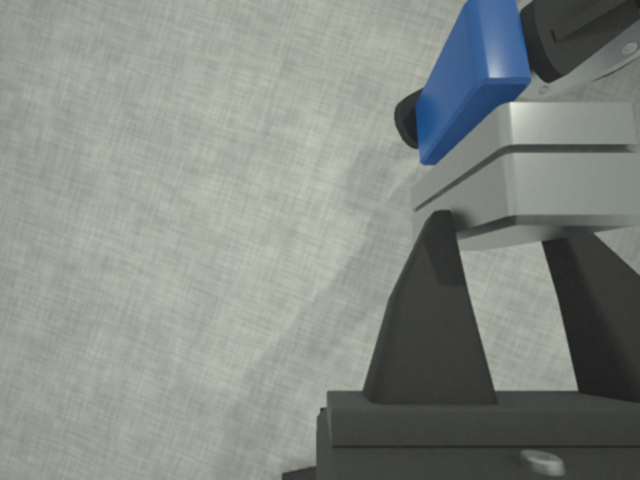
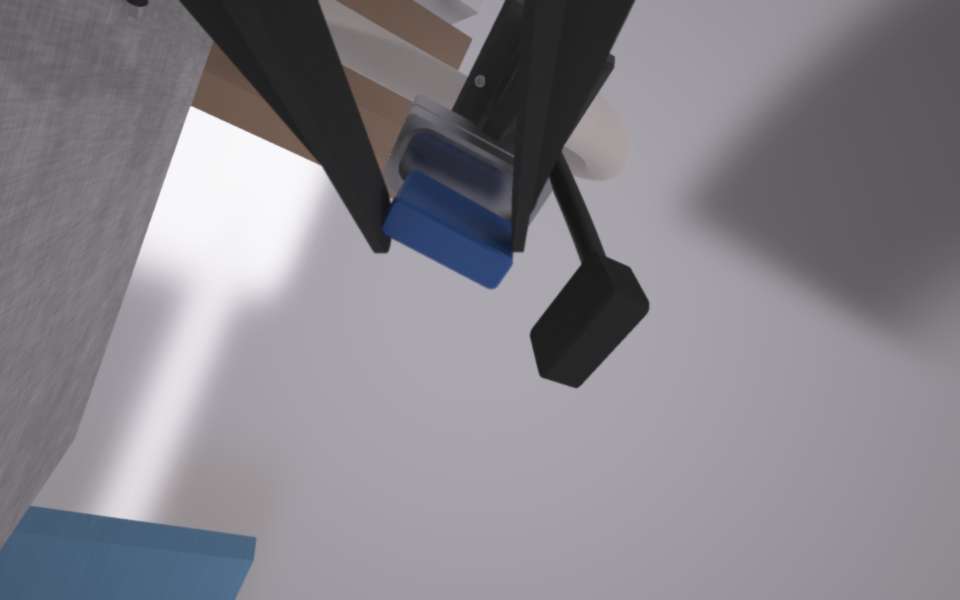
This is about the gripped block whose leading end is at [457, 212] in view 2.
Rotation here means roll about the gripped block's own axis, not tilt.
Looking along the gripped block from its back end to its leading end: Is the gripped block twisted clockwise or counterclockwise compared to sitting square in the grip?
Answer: clockwise
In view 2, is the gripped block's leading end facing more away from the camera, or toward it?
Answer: away
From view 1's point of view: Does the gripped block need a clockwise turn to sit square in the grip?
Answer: yes
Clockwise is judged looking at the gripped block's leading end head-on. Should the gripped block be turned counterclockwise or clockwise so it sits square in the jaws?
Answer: clockwise
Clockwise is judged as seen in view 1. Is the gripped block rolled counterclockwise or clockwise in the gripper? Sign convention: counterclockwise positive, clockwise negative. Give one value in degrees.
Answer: +30
